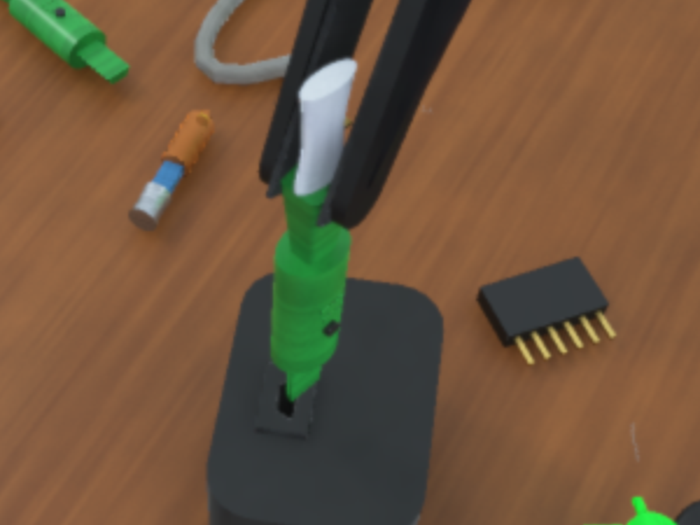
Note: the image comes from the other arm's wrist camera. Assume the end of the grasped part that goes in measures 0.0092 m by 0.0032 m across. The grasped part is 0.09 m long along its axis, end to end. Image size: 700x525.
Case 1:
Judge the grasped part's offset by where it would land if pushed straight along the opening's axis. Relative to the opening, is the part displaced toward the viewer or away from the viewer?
Toward the viewer
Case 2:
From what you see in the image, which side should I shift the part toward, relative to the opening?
The left
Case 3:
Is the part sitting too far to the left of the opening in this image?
No
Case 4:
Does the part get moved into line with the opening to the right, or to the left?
left
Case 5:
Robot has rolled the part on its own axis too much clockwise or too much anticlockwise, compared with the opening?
clockwise
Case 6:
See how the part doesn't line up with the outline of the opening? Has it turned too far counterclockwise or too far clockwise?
clockwise
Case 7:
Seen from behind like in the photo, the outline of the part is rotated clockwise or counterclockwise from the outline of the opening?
clockwise
